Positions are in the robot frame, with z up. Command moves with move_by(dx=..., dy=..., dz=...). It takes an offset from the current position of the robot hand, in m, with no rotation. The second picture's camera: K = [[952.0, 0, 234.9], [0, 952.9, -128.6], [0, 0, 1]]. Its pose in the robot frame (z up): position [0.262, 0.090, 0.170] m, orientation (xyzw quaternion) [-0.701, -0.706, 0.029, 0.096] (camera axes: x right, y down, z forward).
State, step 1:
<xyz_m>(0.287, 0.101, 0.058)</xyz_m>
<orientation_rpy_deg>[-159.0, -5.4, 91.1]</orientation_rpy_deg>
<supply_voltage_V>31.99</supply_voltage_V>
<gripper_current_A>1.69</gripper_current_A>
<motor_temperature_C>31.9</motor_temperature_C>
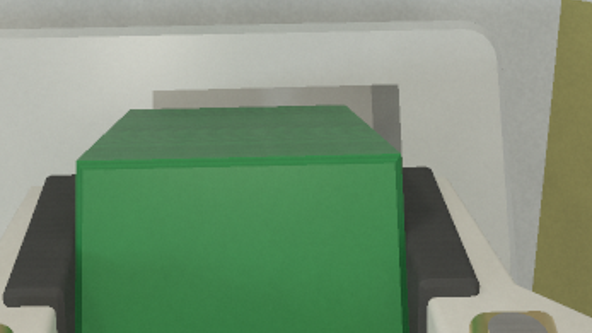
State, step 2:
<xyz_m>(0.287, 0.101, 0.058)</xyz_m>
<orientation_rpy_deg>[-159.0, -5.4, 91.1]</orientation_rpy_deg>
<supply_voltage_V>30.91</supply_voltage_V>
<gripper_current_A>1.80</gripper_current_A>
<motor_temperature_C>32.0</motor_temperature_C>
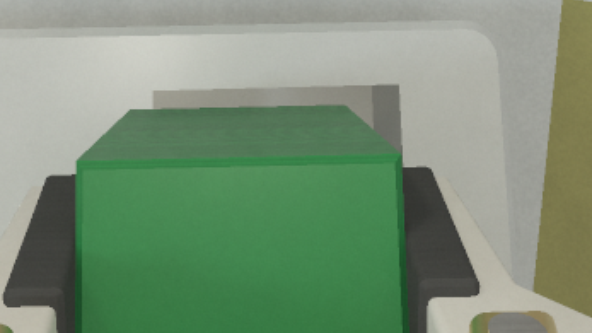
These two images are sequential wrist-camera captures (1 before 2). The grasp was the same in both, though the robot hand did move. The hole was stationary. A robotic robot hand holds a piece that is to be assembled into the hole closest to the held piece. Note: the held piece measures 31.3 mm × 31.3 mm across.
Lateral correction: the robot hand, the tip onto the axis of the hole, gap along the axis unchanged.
move_by(dx=0.001, dy=0.007, dz=0.000)
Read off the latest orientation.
[-159.0, -5.4, 91.1]
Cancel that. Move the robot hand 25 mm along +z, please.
move_by(dx=0.000, dy=0.000, dz=0.025)
